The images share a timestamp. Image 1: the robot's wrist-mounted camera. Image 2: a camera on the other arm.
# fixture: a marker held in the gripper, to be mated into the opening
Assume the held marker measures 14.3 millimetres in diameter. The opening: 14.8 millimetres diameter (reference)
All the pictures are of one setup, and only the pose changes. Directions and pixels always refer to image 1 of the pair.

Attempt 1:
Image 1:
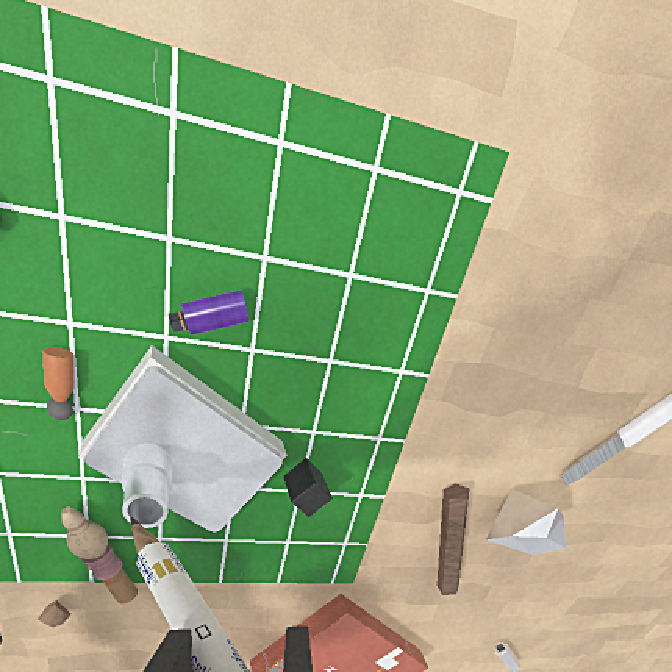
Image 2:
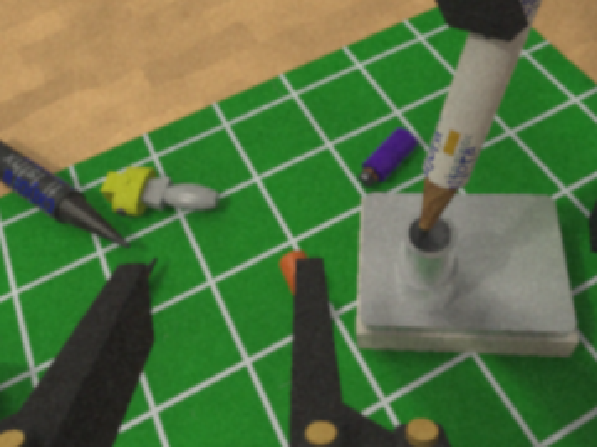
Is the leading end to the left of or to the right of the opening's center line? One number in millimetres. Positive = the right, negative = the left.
-5.5
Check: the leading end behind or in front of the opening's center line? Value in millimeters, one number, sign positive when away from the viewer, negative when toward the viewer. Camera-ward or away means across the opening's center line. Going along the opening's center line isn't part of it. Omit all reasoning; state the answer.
2.5
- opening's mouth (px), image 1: (145, 511)
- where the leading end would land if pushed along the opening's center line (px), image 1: (131, 514)

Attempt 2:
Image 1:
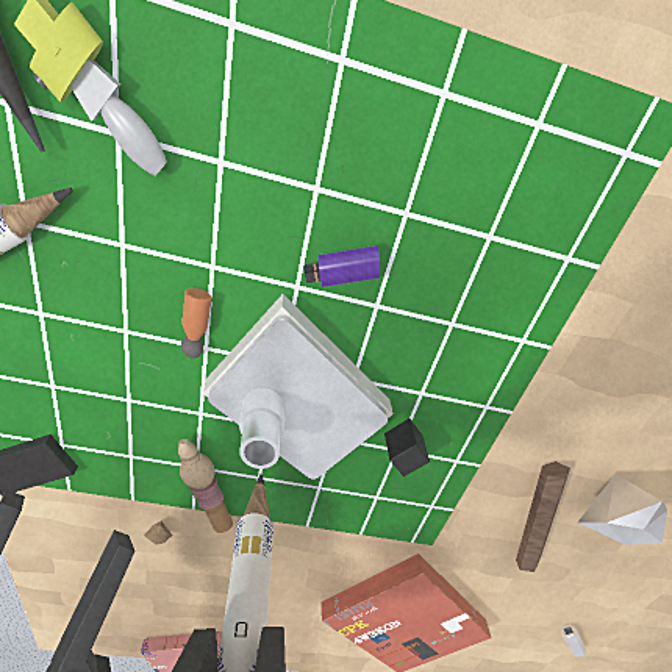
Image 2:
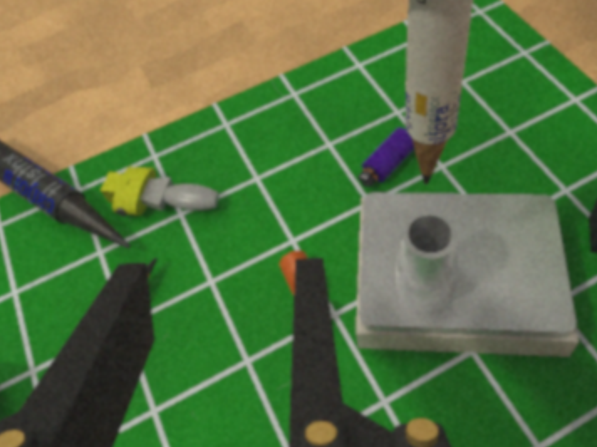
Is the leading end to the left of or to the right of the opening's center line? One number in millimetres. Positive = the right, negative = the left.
1.6
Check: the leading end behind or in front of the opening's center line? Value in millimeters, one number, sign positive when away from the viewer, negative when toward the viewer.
-5.6
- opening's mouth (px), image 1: (259, 453)
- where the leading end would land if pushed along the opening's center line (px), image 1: (263, 443)

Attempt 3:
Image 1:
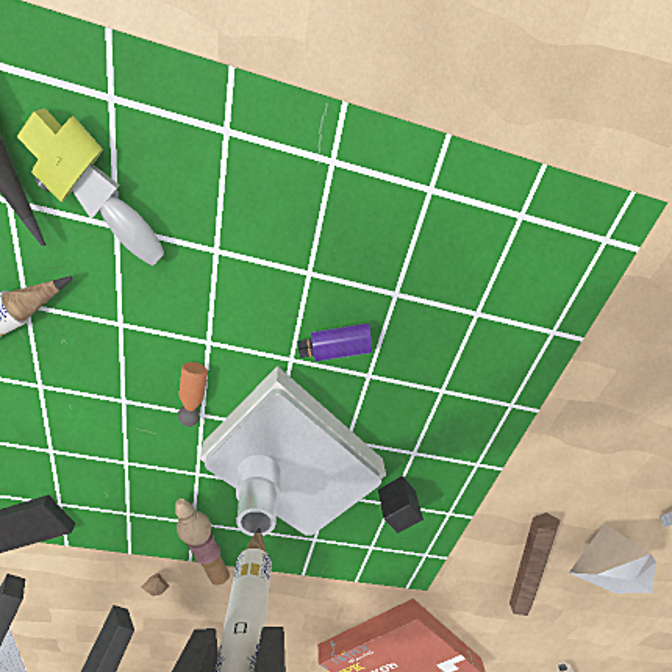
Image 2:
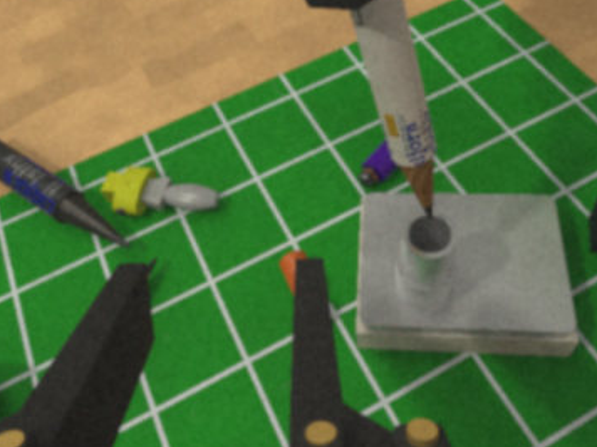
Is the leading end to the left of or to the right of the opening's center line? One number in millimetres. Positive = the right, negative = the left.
1.6
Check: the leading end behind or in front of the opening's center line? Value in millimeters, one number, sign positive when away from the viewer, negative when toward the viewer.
-2.0
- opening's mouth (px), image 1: (256, 522)
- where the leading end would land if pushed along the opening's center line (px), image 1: (259, 520)

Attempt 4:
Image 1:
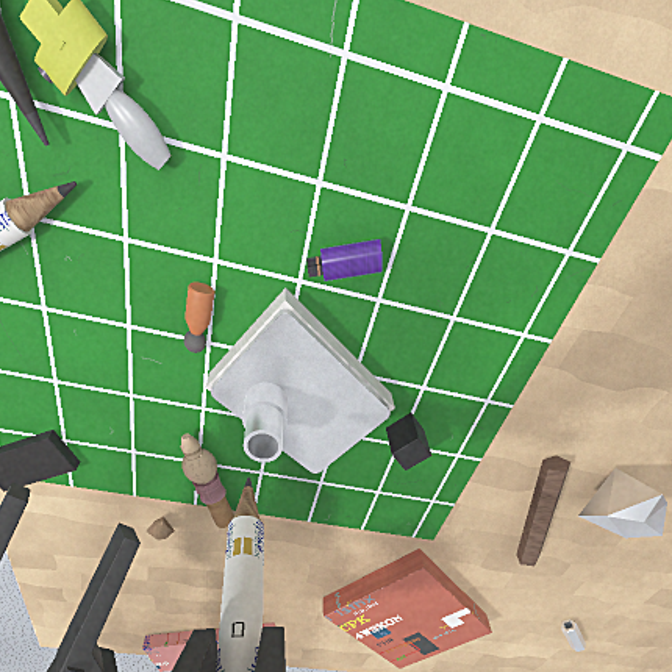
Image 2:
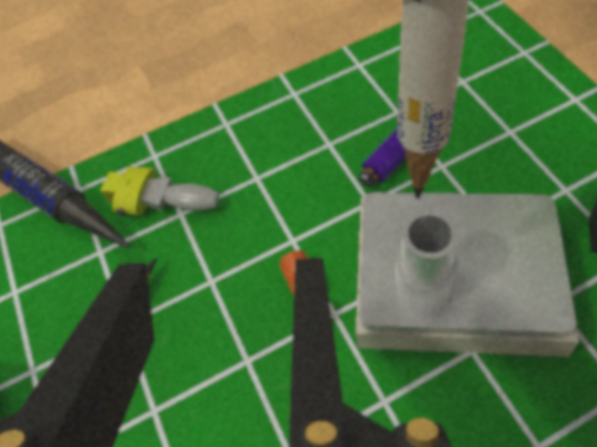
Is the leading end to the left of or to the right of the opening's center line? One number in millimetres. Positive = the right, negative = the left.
-5.2
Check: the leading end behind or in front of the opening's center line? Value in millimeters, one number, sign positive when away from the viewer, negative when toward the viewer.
-1.4
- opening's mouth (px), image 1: (263, 446)
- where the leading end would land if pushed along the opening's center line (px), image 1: (252, 442)

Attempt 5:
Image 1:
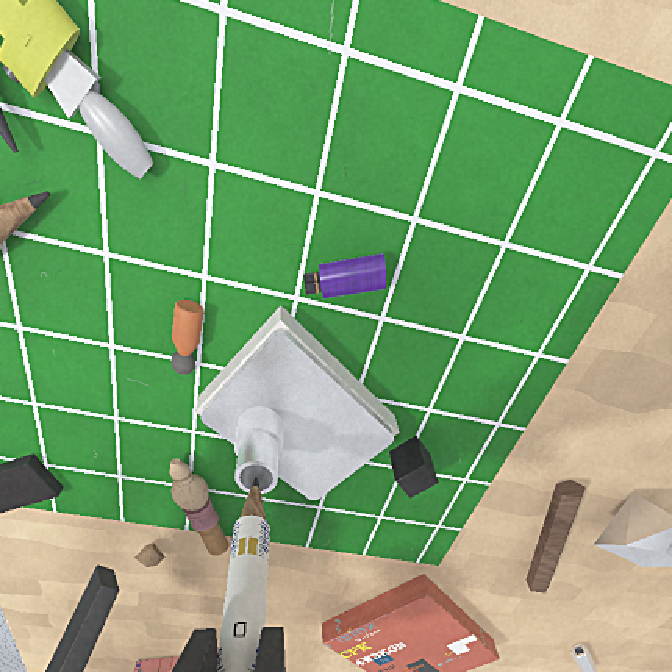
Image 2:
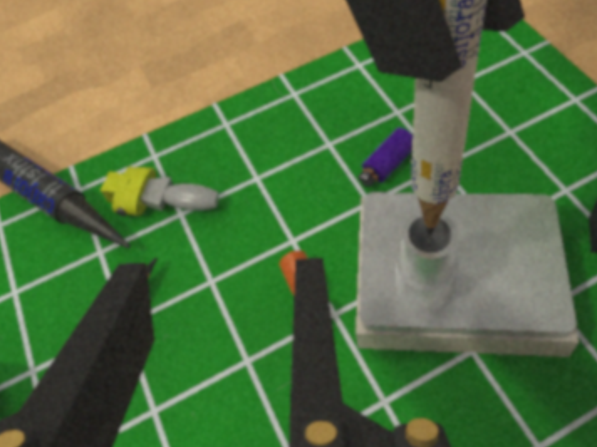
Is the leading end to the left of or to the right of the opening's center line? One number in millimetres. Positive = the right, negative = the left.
0.0
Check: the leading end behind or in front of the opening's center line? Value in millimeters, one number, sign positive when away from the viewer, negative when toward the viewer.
0.0
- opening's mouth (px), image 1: (256, 478)
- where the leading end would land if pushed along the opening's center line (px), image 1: (256, 478)

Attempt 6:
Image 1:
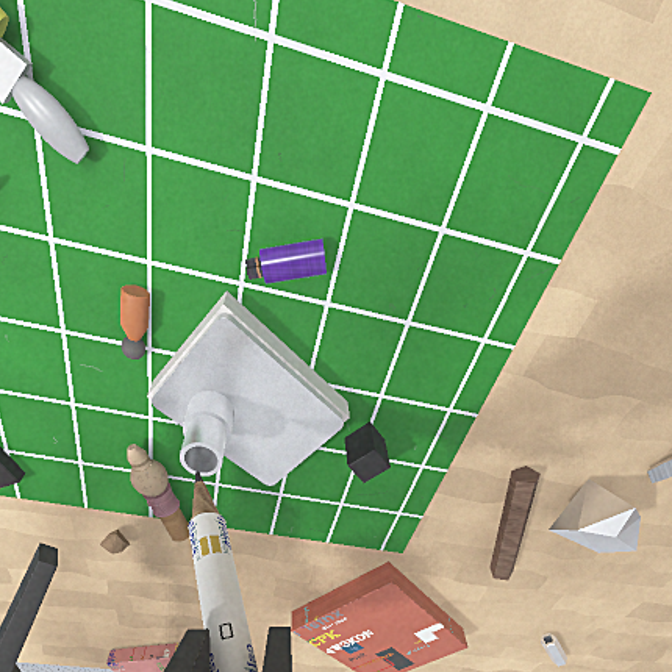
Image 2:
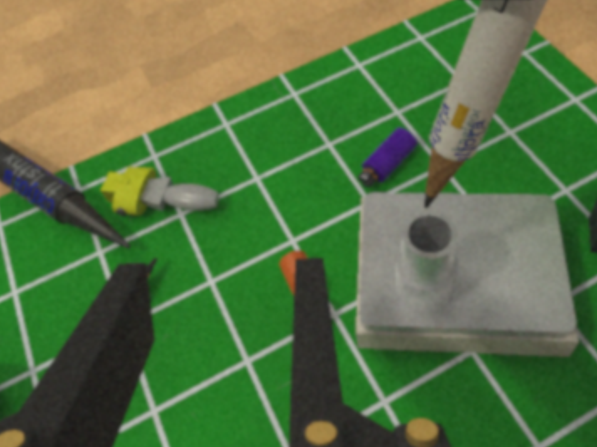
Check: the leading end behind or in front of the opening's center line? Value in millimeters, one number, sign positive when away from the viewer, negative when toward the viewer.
-3.3
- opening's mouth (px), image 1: (201, 459)
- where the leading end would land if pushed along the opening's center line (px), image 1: (201, 453)
